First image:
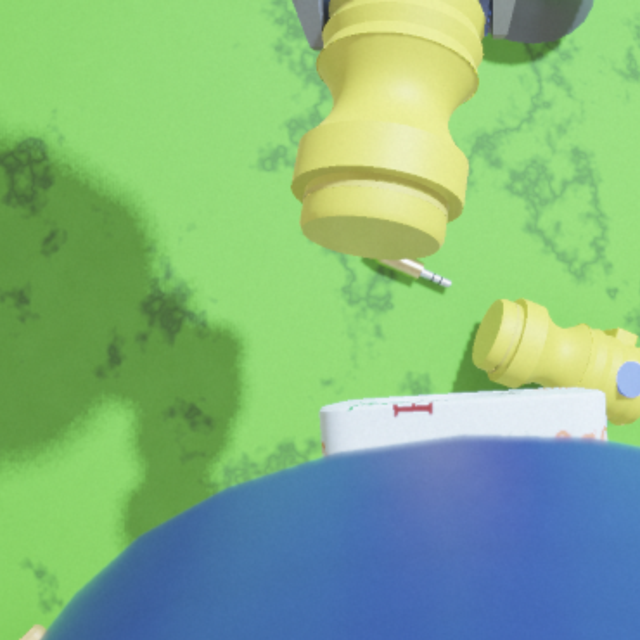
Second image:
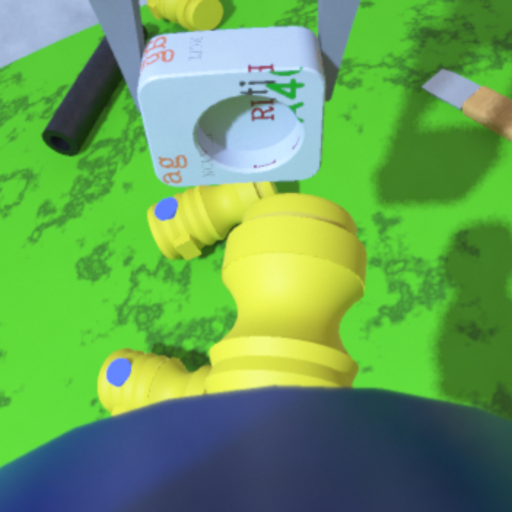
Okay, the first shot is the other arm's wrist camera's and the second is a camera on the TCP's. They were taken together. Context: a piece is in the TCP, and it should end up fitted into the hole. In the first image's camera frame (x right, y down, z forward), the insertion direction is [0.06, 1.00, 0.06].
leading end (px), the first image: (370, 239)
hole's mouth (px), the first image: (442, 396)
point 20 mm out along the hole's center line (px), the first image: (436, 296)
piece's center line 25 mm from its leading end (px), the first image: (388, 128)
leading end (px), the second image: (300, 222)
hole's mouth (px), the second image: (248, 136)
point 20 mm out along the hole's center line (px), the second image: (250, 188)
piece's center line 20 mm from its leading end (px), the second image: (291, 293)
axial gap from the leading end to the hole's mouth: 32.4 mm
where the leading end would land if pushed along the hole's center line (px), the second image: (292, 134)
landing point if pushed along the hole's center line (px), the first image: (379, 400)

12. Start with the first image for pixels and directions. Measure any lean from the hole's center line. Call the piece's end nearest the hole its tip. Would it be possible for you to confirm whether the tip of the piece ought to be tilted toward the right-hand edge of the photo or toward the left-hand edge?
It ought to be tilted toward the right-hand edge.

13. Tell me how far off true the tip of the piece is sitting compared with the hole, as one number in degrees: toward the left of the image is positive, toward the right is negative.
10°

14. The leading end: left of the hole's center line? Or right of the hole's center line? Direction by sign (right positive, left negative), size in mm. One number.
-12.6

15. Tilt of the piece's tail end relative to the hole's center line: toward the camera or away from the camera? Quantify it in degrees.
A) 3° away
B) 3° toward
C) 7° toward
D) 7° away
D

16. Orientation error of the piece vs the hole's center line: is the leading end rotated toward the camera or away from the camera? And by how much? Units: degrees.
7° toward
